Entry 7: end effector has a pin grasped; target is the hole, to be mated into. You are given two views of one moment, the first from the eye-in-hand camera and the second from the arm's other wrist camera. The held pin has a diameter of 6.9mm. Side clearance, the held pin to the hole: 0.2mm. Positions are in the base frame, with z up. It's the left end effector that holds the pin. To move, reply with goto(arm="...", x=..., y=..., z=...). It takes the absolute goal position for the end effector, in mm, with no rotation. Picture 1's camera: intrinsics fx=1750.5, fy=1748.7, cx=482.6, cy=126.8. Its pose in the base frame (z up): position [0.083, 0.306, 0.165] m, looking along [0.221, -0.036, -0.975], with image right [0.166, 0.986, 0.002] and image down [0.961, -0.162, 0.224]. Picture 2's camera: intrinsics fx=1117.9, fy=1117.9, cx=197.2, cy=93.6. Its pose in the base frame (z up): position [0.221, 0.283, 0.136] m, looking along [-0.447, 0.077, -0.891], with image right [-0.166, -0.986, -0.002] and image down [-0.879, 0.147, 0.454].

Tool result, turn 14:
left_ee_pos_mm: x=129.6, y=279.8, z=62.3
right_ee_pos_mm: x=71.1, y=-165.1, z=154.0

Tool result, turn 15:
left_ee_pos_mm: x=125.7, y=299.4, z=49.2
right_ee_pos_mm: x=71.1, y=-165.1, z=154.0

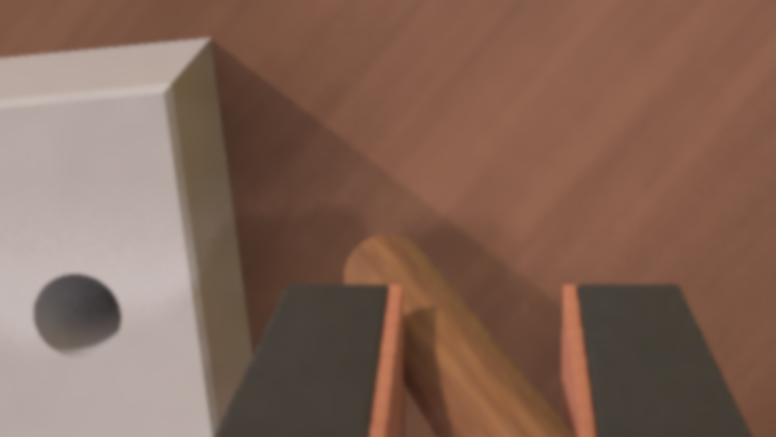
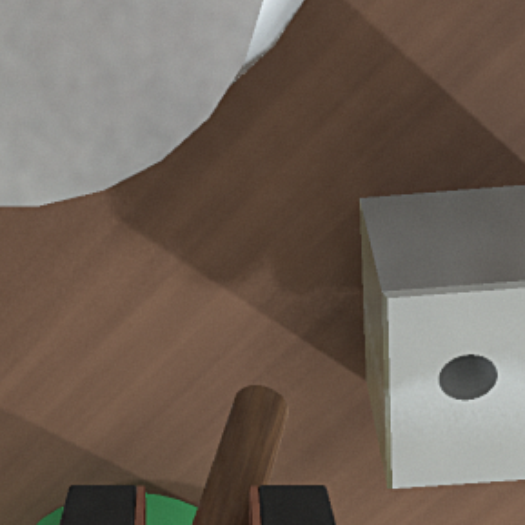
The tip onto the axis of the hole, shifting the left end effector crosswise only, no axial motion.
goto(arm="left", x=125.2, y=273.8, z=49.2)

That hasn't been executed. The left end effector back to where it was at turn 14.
goto(arm="left", x=129.6, y=279.8, z=62.3)
